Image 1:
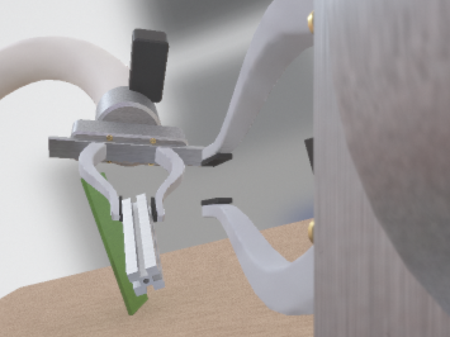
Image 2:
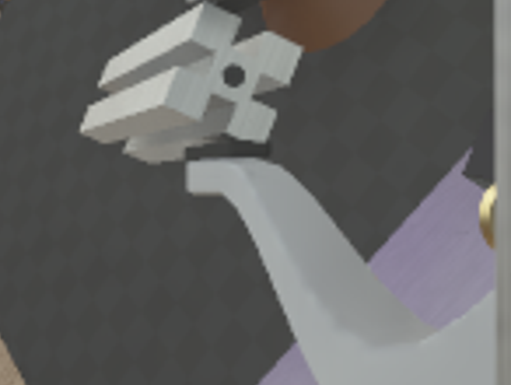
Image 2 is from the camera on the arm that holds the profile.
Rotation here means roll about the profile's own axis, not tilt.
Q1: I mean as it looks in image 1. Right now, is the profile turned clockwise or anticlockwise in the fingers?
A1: Anticlockwise
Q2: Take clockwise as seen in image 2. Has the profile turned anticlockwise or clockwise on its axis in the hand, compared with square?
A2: Clockwise
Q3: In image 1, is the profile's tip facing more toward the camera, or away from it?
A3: Toward
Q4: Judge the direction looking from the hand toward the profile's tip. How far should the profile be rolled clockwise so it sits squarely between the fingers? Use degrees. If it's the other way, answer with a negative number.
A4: -23
